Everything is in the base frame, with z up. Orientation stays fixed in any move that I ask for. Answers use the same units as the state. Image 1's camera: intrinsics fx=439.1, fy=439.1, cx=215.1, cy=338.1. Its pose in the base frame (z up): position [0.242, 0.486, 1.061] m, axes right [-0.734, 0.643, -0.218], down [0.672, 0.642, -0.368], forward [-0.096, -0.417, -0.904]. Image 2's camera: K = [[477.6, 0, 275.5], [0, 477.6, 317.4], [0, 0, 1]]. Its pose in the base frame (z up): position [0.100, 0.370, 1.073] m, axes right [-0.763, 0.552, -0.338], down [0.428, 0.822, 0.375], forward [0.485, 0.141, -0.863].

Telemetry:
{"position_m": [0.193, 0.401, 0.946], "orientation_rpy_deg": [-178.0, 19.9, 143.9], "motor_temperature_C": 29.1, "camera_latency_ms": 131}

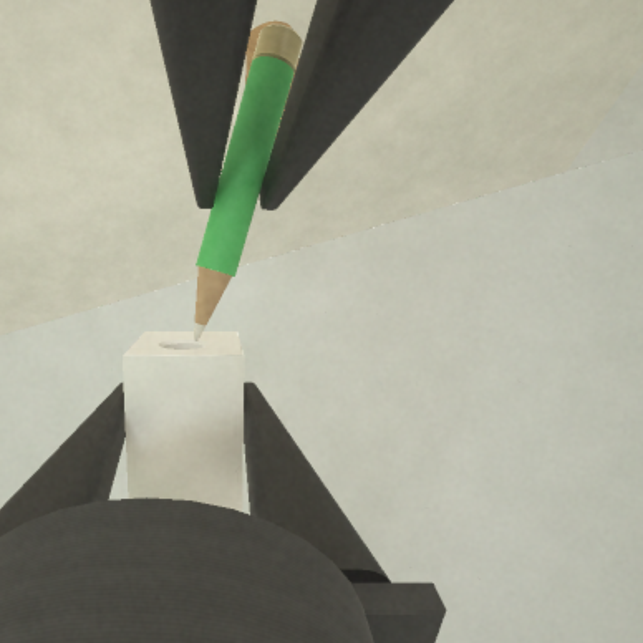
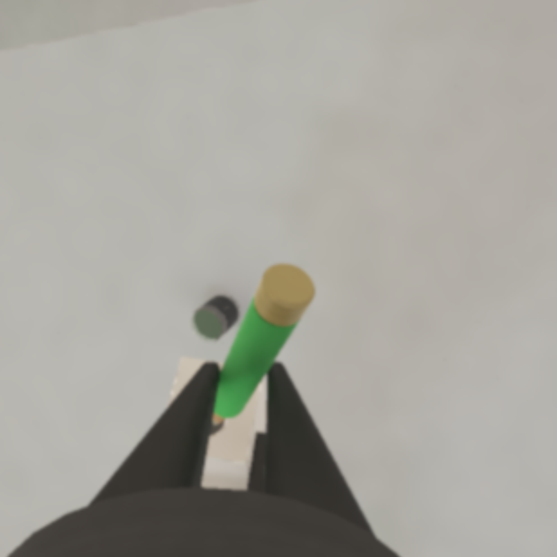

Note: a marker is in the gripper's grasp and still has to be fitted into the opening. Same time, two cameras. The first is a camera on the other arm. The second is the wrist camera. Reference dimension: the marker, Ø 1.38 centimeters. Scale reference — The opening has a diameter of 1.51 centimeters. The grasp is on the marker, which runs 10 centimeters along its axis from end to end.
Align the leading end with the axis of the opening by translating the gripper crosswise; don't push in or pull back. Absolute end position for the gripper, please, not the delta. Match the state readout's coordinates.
[0.196, 0.397, 0.945]

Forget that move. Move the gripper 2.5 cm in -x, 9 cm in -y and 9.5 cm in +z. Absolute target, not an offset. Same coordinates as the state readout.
[0.168, 0.311, 1.041]
